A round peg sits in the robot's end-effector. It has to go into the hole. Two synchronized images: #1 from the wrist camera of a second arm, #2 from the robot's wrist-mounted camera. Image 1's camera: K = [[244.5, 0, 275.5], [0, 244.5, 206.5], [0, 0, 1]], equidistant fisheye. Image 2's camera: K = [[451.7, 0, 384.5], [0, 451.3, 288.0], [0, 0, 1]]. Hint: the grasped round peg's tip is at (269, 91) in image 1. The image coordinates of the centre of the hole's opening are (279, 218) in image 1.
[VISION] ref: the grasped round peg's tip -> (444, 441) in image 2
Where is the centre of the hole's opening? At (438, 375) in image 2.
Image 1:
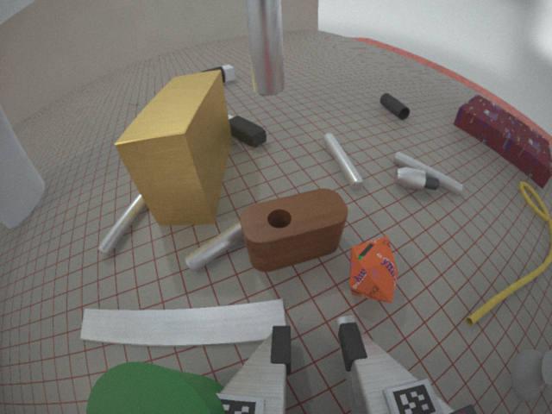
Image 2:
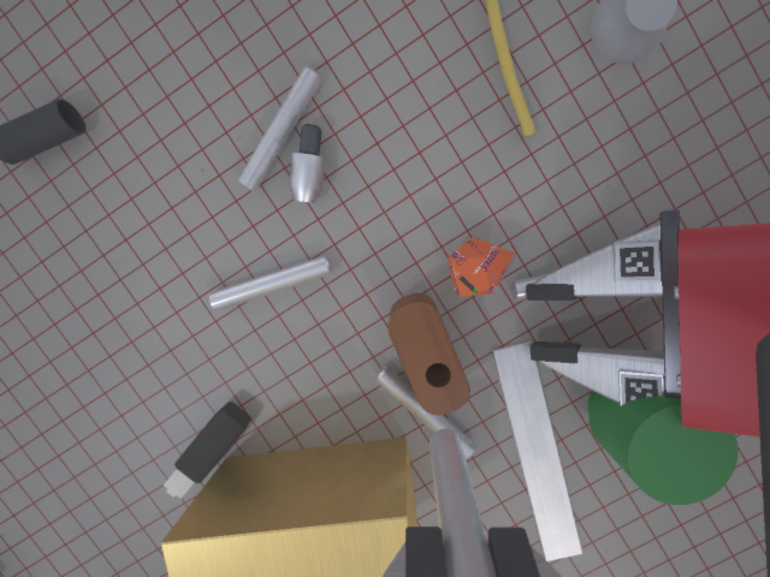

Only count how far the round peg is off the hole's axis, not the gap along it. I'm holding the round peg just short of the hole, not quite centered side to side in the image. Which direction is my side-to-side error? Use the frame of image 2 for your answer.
Leftward.
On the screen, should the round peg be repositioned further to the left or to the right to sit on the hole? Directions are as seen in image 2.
It should be repositioned further to the right.
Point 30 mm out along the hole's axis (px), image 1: (277, 168)
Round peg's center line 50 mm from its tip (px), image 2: (467, 558)
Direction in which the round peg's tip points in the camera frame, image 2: [0.04, -0.15, 0.99]
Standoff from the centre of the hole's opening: 60 mm
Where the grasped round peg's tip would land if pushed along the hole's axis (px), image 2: (432, 378)
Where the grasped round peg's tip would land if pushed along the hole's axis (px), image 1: (276, 214)
